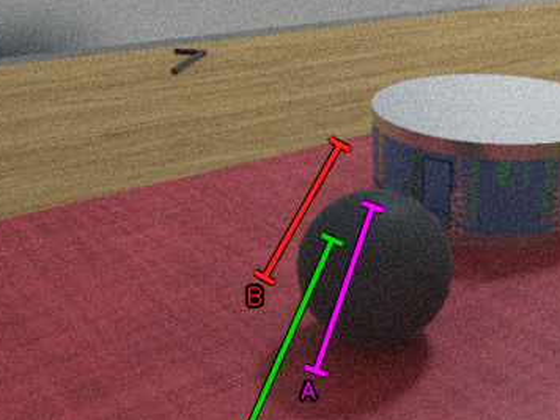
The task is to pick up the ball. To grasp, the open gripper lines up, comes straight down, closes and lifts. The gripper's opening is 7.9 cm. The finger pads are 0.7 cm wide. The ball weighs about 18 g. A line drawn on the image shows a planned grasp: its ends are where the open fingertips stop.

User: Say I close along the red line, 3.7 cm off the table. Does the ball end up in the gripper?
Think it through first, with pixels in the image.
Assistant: Open fingertips: (264, 277) and (339, 144)
Way in: clear.
Between the pads: nothing. They close 0.3 cm short of it.
Answer: No.
